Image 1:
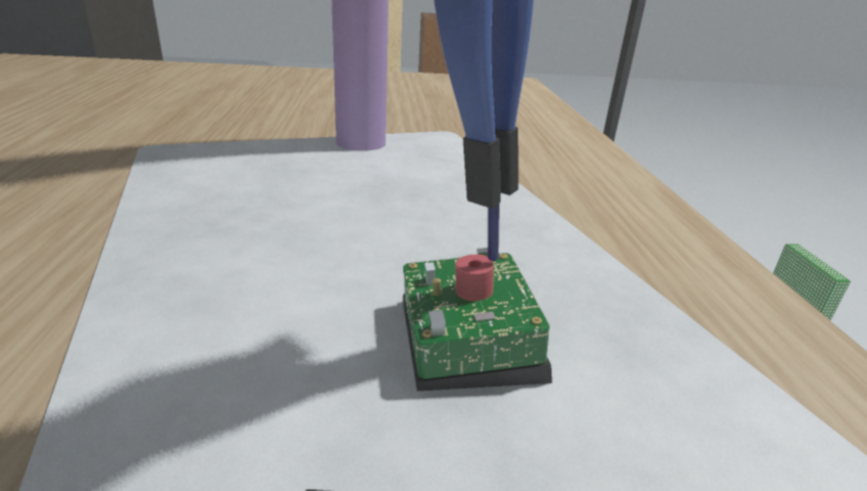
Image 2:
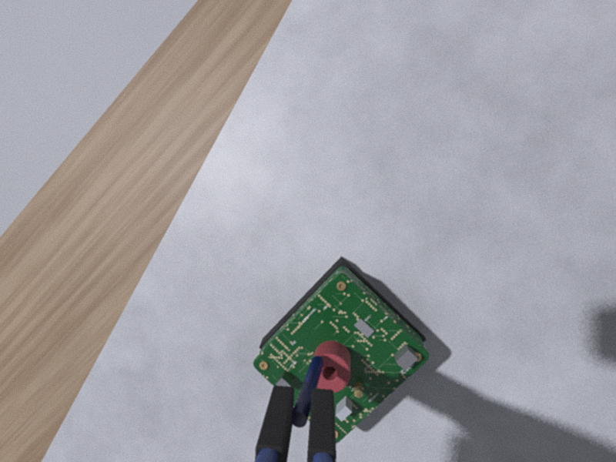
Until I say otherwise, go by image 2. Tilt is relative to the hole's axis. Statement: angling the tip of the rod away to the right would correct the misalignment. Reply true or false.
false

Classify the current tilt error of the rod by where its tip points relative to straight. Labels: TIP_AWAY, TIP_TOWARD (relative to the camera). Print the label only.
TIP_TOWARD

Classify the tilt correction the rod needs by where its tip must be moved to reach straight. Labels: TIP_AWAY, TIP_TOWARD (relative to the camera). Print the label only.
TIP_AWAY

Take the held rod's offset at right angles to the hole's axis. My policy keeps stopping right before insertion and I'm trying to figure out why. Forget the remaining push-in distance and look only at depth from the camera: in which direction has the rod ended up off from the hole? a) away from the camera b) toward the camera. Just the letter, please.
b

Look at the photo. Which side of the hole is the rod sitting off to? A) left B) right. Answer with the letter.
A
